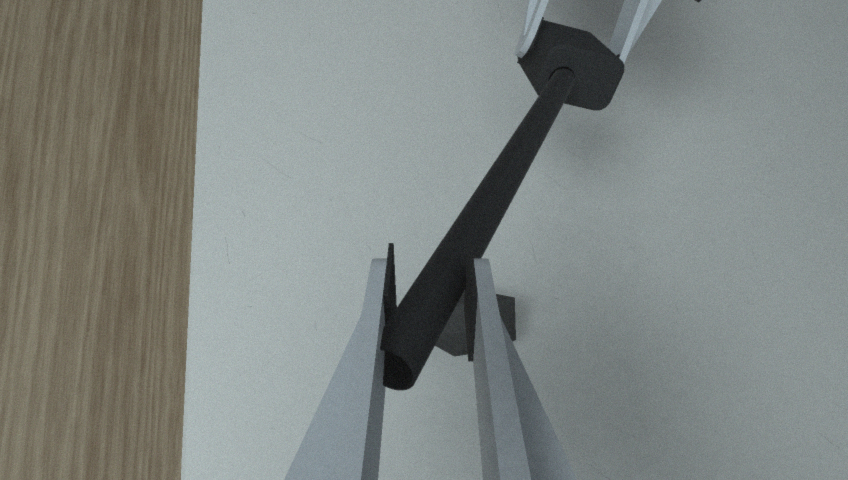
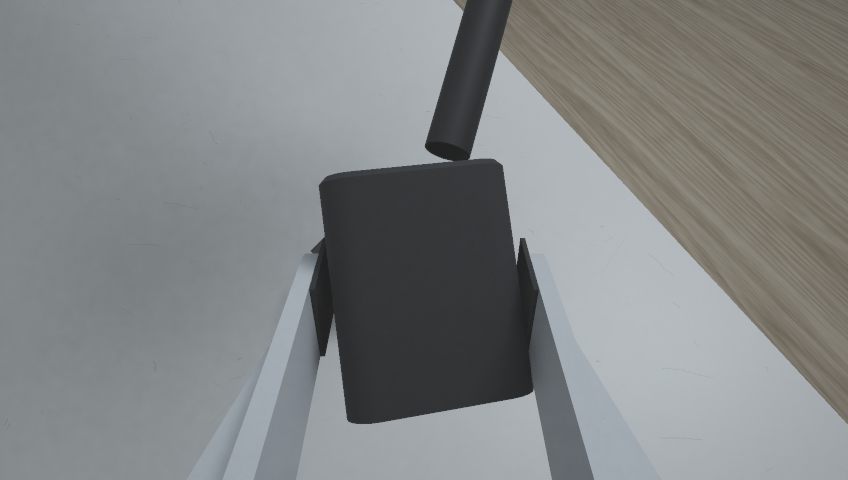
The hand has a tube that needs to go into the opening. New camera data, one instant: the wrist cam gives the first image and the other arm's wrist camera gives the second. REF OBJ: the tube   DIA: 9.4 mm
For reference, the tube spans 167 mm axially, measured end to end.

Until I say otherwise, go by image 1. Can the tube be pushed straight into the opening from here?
No. Tilt the tube's tail end 24° right, pivoting on its tip. Move the tube 1 mm right and 1 mm toward the bottom of the picture. Then guide it straight in.
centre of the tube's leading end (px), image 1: [563, 80]
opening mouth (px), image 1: [561, 79]
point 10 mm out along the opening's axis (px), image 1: [568, 88]
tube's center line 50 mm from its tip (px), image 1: [537, 122]
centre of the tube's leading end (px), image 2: [447, 151]
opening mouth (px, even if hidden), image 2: [444, 173]
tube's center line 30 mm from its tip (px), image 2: [484, 20]
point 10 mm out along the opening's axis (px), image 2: [437, 125]
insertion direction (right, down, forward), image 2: [0.13, 0.99, -0.05]
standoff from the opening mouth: 4 mm
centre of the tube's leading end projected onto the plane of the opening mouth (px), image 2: [449, 172]
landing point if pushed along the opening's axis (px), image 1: [560, 76]
